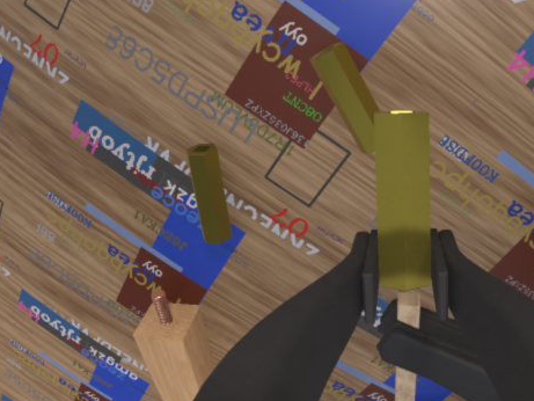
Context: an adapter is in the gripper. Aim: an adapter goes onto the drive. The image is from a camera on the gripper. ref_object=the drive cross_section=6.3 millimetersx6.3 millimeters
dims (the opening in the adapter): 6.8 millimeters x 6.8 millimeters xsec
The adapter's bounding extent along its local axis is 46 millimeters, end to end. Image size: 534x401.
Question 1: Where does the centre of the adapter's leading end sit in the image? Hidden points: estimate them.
(405, 280)
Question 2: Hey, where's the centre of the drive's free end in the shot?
(408, 299)
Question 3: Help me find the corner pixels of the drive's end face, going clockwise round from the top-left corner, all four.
(397, 292), (419, 293), (420, 305), (397, 305)
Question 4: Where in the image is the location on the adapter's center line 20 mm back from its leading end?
(403, 210)
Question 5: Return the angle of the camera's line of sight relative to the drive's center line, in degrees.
55
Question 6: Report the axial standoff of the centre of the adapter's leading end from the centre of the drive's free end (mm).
8
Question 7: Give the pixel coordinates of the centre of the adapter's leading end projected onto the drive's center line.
(409, 277)
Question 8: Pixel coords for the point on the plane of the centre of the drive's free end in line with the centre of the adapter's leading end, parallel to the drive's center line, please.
(404, 302)
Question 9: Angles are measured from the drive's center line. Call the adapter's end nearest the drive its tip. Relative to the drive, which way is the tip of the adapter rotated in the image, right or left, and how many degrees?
Right, 3 degrees
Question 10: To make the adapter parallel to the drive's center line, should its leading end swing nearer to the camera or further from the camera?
Further
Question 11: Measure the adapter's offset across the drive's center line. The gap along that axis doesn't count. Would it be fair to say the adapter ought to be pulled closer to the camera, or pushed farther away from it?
pushed
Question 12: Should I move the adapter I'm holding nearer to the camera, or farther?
I should move it farther.
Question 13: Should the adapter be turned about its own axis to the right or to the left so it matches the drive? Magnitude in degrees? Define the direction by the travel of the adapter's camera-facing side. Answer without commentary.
0°
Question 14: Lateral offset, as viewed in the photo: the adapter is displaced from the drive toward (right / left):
Left
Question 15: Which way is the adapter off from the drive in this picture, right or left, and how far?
Left, 1 mm
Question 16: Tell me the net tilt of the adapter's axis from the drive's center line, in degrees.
13
